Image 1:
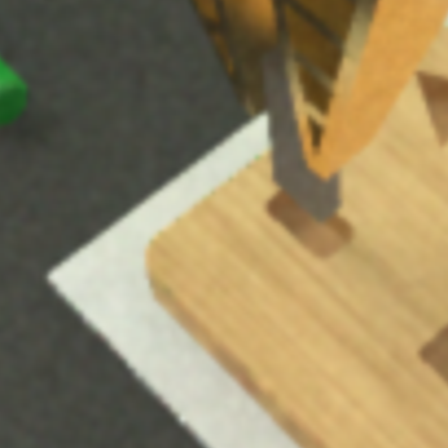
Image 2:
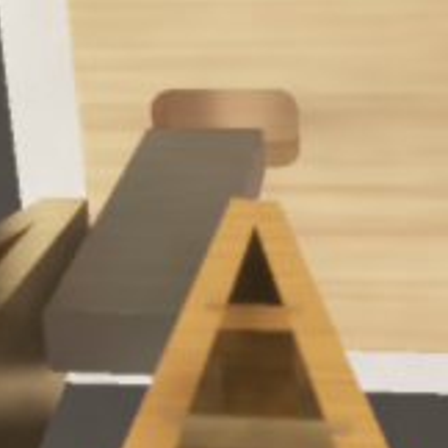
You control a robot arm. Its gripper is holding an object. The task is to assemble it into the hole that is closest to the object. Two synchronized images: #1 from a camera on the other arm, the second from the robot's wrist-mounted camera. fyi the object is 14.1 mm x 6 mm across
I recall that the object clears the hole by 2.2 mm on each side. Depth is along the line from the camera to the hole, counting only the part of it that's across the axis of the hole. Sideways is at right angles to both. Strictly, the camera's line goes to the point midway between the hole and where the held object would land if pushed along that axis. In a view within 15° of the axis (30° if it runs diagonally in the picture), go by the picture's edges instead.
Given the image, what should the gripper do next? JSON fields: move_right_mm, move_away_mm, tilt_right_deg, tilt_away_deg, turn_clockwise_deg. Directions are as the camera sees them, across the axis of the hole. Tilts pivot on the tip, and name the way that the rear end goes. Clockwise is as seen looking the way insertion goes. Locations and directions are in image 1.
{"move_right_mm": 0.4, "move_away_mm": -1.1, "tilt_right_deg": 1, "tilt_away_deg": 0, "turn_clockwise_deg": 0}
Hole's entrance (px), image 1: [309, 219]
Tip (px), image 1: [307, 193]
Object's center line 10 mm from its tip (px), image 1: [305, 164]
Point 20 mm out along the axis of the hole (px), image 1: [308, 162]
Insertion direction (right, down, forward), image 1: [0.00, 0.48, 0.88]
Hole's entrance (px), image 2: [225, 128]
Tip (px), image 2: [205, 151]
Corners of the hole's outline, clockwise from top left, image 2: [148, 89], [297, 88], [301, 167], [155, 167]
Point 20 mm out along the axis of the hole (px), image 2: [197, 201]
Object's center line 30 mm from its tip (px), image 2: [147, 292]
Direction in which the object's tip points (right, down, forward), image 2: [0.14, -0.29, 0.95]
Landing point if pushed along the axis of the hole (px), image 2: [216, 125]
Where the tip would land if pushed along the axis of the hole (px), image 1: [307, 214]
